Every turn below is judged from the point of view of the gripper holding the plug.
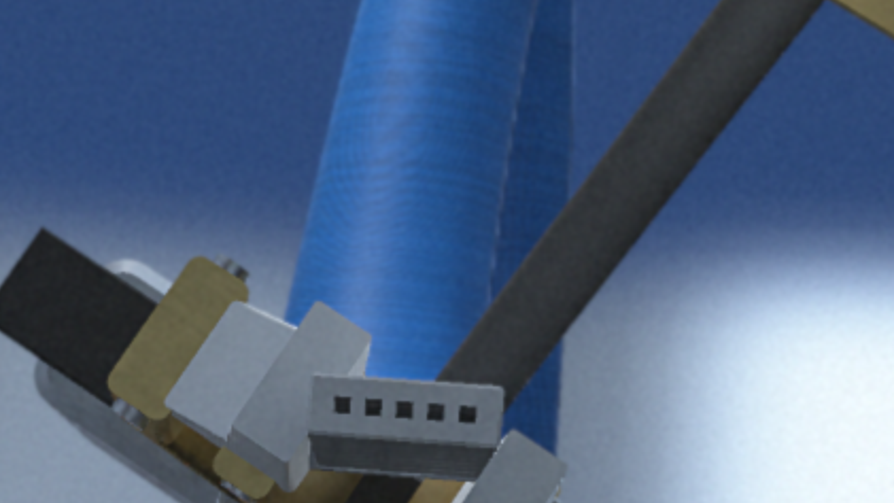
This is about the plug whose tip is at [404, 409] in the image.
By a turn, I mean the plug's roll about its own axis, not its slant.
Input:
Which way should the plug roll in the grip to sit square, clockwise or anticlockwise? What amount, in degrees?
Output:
29° anticlockwise
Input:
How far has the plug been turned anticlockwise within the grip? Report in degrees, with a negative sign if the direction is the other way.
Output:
-29
